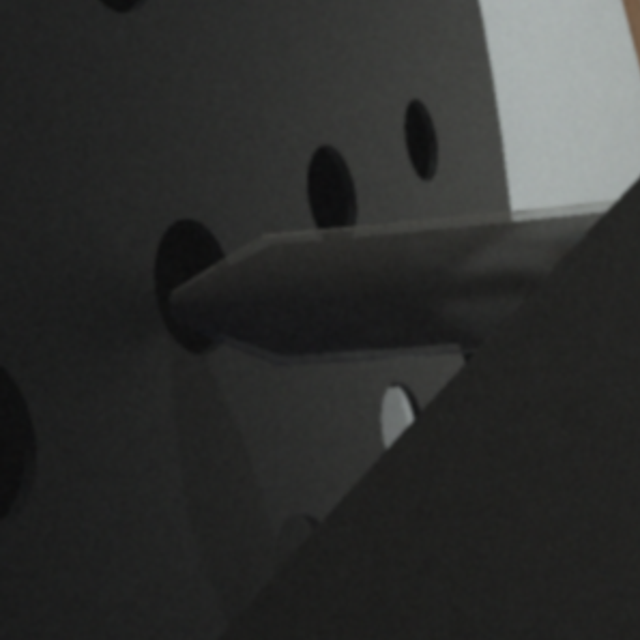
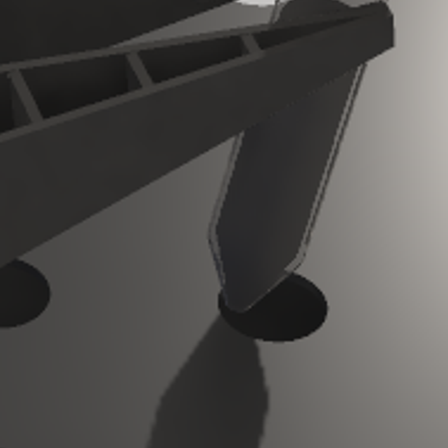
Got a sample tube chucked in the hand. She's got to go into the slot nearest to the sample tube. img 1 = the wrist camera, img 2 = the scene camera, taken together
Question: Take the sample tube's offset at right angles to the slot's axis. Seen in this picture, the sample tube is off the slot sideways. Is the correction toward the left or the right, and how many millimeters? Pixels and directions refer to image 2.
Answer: Toward the right, 6 mm
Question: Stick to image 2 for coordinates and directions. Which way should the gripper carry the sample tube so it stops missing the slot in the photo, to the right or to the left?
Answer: It should carry it to the right.
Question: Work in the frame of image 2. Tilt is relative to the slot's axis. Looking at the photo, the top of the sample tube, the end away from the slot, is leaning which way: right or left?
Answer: right
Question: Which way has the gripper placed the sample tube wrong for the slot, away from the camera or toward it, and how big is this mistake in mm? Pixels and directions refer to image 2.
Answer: Toward the camera, 1 mm.
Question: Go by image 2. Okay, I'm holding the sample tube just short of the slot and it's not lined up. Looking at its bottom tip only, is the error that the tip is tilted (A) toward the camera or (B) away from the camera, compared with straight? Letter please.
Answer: B
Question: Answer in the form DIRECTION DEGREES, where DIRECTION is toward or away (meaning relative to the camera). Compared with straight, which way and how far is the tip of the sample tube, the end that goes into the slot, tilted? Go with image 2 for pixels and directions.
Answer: away 3.6
